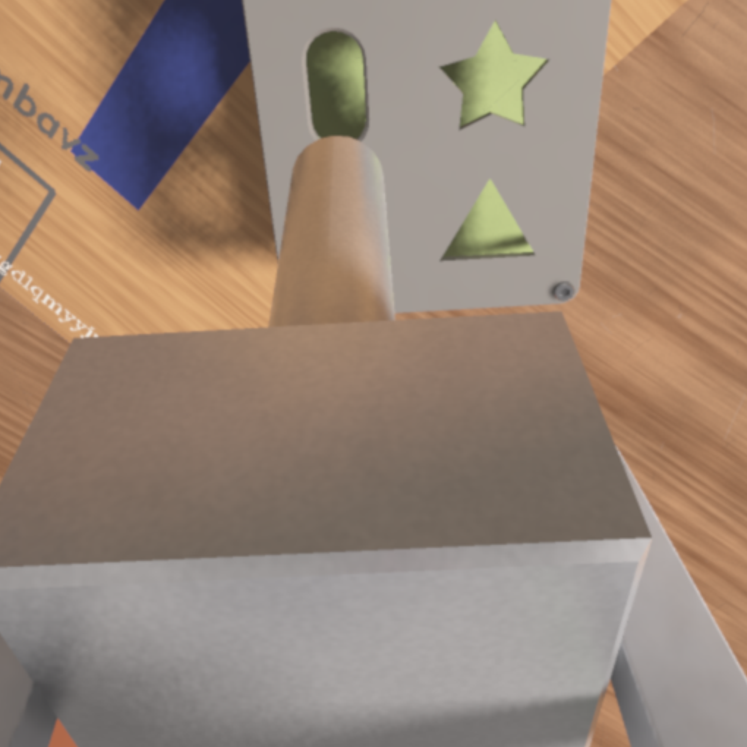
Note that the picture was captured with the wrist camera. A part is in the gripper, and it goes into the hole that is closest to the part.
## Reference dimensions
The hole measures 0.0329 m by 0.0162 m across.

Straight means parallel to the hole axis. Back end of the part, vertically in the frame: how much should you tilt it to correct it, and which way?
6°, up

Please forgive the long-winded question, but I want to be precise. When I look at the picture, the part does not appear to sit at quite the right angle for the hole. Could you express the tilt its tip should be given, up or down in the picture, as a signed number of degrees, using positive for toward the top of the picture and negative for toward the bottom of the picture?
-6°

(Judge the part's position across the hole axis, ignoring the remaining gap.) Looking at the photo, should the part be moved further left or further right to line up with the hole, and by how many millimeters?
Further left, 3 mm

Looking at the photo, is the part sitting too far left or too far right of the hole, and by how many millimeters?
Too far right, 3 mm

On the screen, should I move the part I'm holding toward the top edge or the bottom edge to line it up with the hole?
top

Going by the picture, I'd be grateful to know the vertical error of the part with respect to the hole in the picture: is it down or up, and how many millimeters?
Down, 1 mm
